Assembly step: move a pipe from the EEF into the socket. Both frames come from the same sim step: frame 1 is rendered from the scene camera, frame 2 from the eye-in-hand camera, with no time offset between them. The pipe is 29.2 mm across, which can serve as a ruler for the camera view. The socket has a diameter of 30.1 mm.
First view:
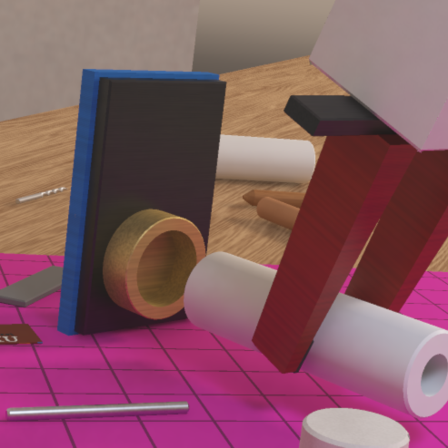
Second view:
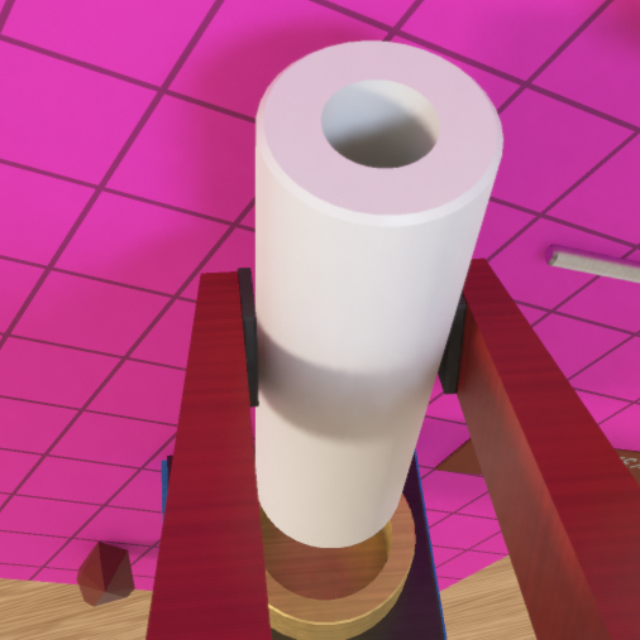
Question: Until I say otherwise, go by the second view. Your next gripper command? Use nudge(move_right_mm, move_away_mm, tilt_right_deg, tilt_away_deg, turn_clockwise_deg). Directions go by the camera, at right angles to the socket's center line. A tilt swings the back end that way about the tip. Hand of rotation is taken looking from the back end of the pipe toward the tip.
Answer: nudge(0.5, -1.4, 0, 0, 0)
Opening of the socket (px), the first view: [167, 268]
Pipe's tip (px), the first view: [213, 290]
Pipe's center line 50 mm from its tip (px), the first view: [313, 328]
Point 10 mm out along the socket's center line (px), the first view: [185, 275]
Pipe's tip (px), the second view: [328, 477]
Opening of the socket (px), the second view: [323, 531]
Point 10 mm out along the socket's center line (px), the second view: [326, 514]
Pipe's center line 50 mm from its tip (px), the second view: [347, 348]
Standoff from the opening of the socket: 26 mm
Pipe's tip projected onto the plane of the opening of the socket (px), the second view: [322, 525]
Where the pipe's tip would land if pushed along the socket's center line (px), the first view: [167, 272]
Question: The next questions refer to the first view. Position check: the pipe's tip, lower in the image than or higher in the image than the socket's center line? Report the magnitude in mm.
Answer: Lower, 1 mm
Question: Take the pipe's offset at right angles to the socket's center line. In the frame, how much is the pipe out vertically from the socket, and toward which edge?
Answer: 1 mm, toward the bottom edge
